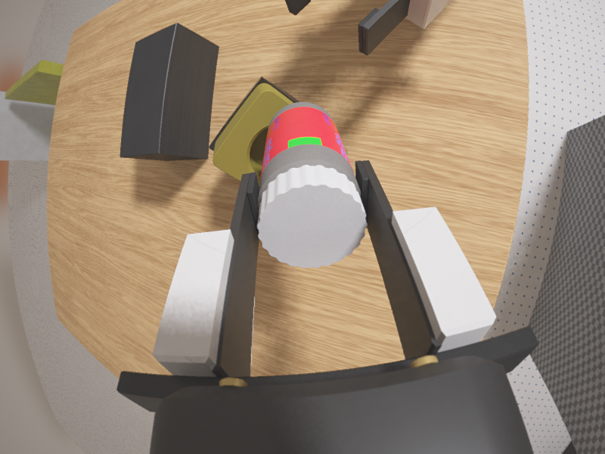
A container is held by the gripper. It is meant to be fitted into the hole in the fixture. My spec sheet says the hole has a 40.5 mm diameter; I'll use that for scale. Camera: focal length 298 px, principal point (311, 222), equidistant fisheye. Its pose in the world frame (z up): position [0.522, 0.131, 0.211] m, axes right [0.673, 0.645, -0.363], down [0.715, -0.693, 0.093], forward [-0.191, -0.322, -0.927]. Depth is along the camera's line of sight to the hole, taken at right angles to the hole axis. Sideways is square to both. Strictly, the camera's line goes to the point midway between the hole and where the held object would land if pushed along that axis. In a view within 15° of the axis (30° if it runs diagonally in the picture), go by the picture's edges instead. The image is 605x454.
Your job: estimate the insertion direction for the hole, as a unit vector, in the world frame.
[-0.72, 0.00, -0.69]

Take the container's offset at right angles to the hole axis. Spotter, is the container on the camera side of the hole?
Yes

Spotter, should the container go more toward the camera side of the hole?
No

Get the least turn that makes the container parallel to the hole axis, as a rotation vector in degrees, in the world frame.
[-6, 5, 6]

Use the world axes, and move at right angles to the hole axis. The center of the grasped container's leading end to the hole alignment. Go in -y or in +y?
-y

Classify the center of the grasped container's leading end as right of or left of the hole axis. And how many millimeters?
16.6 mm right

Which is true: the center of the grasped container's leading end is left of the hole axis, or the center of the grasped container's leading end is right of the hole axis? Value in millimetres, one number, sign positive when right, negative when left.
16.6

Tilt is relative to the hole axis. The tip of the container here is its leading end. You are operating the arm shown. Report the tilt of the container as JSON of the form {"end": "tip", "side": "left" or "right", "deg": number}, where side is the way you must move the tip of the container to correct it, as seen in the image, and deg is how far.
{"end": "tip", "side": "left", "deg": 9.9}

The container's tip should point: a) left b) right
a
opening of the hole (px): (282, 156)
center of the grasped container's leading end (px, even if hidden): (301, 133)
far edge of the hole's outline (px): (294, 180)
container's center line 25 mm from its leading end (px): (304, 152)
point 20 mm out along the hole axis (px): (287, 169)
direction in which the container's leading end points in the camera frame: [-0.07, -0.63, 0.77]
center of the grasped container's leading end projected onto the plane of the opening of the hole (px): (297, 127)
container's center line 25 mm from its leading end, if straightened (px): (312, 149)
